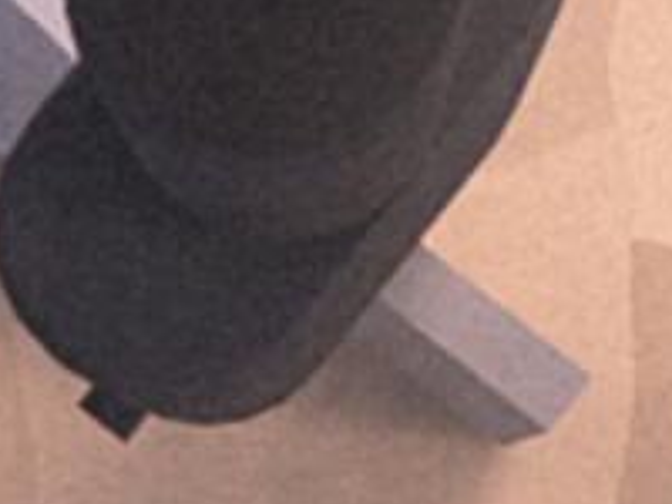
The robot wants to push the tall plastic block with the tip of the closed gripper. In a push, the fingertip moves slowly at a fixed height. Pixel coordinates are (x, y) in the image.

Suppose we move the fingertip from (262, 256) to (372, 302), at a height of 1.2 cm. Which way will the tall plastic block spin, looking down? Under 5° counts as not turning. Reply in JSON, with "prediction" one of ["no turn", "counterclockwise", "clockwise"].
{"prediction": "no turn"}
